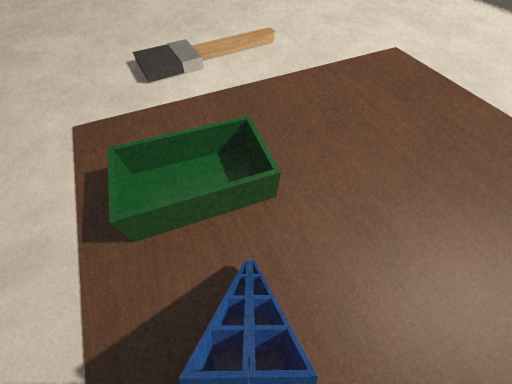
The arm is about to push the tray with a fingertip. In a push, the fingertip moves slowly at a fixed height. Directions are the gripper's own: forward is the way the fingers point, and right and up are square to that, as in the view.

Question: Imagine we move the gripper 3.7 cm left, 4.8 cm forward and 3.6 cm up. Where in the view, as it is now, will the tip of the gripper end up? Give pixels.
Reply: [203, 188]

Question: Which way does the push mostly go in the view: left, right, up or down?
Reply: up

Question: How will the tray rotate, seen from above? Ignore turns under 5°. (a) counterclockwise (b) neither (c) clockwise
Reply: b
